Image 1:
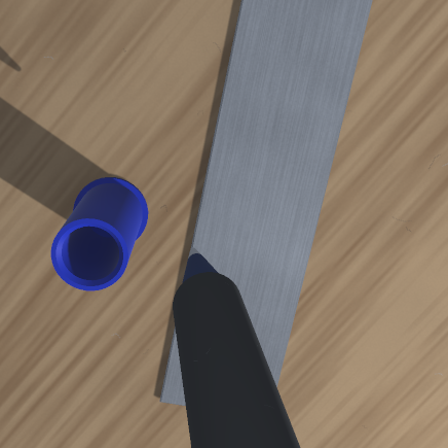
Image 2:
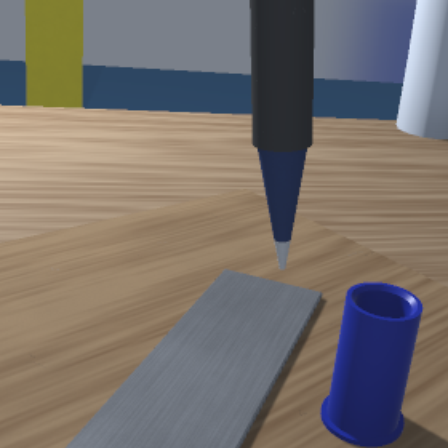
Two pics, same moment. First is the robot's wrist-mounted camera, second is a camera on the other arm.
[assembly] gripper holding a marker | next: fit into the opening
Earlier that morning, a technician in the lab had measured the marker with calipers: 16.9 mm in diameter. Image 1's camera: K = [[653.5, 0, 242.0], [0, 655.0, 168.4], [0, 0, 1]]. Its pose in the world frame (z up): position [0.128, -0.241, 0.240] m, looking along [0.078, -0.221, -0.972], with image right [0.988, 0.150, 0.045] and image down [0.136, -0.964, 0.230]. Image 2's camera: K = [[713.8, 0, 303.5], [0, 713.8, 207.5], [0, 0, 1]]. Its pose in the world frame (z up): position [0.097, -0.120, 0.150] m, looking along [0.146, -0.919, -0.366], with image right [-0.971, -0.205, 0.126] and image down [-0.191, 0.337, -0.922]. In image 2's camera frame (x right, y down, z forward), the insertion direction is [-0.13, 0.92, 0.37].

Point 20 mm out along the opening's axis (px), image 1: [76, 280]
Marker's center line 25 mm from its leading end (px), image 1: [201, 282]
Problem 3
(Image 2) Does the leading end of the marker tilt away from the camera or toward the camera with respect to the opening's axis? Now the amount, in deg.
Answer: Away, 1°
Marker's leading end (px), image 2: [282, 268]
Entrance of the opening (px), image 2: [384, 300]
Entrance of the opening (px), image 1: [89, 255]
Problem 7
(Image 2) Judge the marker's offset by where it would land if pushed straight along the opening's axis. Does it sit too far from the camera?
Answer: No.
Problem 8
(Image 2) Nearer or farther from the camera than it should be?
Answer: nearer
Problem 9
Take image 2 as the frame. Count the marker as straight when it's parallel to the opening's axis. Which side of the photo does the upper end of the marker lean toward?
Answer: The left.
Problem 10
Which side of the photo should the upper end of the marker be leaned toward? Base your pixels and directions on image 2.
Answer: The right.
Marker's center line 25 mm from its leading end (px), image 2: [282, 191]
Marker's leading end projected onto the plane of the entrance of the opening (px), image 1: [193, 241]
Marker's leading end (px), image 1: [193, 250]
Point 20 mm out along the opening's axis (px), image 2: [395, 242]
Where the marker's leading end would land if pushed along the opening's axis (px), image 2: [279, 292]
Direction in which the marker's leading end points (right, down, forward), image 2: [-0.01, 0.93, 0.37]
